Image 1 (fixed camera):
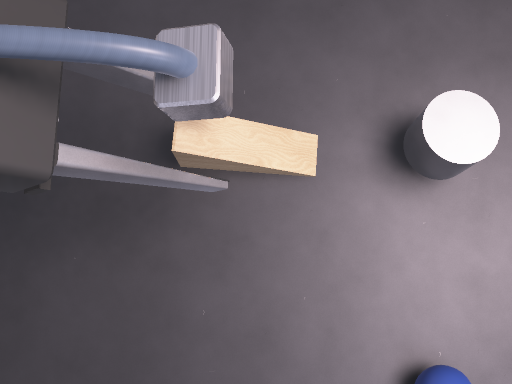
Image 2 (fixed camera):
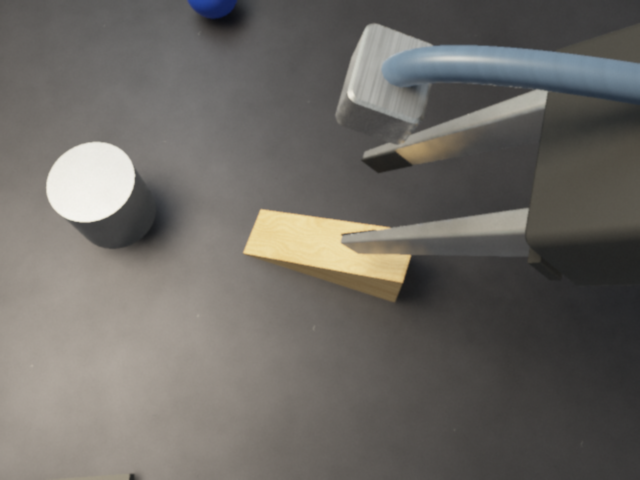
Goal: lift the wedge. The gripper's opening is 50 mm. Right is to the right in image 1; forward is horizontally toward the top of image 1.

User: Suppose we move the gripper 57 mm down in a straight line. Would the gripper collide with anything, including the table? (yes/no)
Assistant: yes
